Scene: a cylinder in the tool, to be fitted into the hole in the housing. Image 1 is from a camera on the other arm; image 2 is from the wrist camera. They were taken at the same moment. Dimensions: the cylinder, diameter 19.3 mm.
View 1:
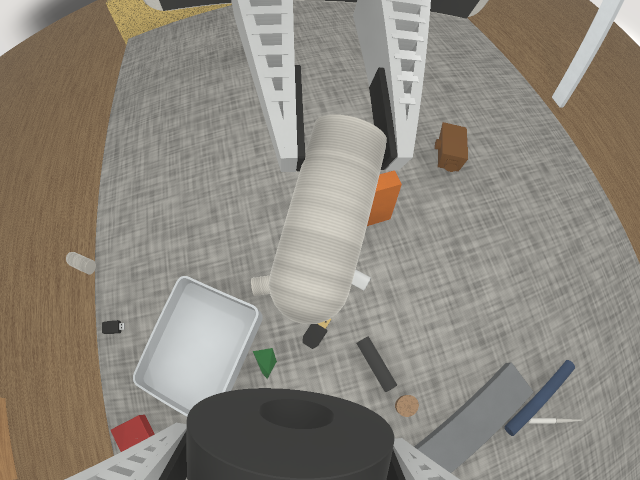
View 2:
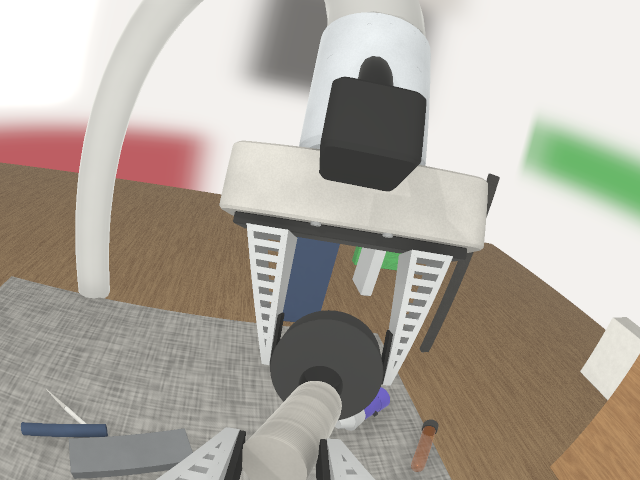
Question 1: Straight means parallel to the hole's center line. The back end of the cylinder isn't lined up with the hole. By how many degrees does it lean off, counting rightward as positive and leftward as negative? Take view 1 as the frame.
+10°
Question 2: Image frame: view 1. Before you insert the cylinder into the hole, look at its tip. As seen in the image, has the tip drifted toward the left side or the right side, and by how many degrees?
The left side, 10 degrees
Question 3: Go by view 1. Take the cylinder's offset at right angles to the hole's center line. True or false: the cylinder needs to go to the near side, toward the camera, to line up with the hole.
False
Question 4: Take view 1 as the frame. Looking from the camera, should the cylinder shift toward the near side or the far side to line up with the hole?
Far side
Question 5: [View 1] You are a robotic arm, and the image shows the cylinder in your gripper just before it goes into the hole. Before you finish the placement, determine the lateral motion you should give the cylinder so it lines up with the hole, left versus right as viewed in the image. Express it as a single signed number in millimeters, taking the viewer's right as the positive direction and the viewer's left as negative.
+1.8 mm
